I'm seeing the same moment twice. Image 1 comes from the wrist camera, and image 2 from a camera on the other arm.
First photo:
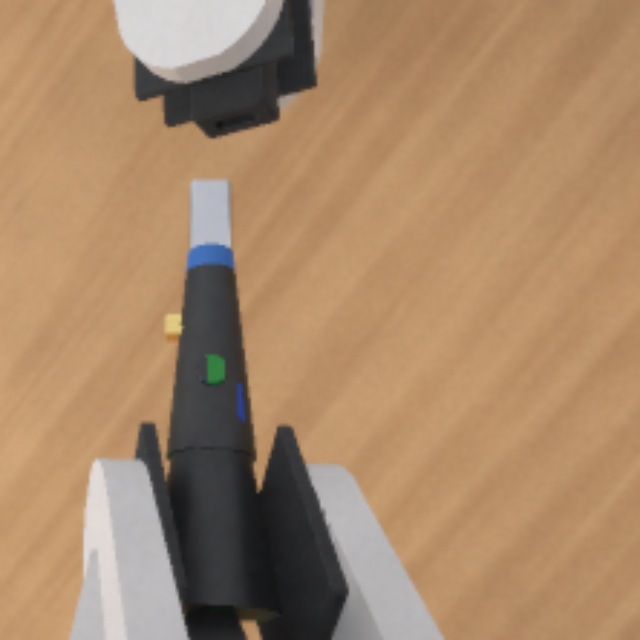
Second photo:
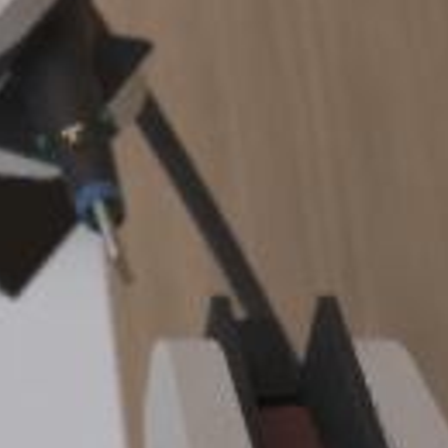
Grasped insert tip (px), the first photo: (210, 182)
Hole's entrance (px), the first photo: (235, 121)
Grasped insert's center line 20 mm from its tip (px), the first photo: (210, 379)
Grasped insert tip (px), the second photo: (123, 271)
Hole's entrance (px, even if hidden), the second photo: (231, 352)
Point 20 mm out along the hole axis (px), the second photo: (178, 196)
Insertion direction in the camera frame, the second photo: [0.07, 0.63, -0.78]
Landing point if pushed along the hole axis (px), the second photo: (145, 355)
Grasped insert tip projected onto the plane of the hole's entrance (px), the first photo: (207, 91)
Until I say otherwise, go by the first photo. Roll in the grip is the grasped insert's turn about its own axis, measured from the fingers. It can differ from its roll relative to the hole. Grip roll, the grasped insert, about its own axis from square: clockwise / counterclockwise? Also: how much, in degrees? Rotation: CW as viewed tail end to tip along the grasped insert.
11.5° counterclockwise
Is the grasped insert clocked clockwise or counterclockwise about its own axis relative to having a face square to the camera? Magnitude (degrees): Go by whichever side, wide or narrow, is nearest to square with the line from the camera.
Hard to tell from this view: somewhere between 21.0° clockwise and 11.0° counterclockwise. I'd look again from closer, or from another side.
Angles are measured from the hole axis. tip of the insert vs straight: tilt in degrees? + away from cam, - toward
+2.5°
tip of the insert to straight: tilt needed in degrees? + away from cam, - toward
-2.5°
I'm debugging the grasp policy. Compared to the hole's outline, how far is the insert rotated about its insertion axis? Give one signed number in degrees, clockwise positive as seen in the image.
23.9°
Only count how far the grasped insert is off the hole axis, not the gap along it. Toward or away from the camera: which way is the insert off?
Toward the camera
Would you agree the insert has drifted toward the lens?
Yes
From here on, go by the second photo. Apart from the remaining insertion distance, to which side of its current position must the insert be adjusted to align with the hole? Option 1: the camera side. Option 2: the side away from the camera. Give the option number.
2
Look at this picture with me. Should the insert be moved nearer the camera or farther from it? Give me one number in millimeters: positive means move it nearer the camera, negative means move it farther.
-2 mm
